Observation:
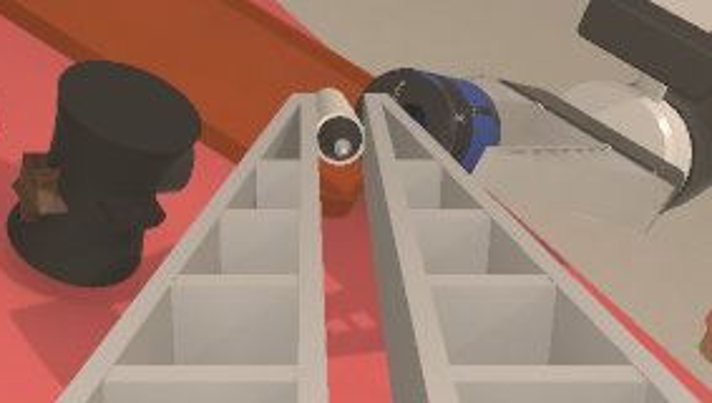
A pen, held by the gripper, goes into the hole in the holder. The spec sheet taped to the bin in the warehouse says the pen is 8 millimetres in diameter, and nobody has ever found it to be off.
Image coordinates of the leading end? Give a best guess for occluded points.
(328, 104)
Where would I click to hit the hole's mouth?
(410, 120)
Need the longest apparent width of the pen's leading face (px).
27 px
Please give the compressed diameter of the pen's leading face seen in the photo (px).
26 px
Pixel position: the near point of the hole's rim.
(426, 122)
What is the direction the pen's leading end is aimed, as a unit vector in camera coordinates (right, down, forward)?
[-0.01, -0.10, 1.00]
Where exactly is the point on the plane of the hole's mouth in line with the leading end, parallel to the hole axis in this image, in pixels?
(448, 119)
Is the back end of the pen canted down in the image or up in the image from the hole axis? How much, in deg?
Down, 4°
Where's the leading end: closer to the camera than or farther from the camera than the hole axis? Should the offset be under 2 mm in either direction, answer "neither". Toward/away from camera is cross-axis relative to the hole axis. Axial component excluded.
Closer
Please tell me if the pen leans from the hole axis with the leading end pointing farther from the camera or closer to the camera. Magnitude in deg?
Farther, 32°
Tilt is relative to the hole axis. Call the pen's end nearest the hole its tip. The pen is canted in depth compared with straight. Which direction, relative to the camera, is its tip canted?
Away from the camera
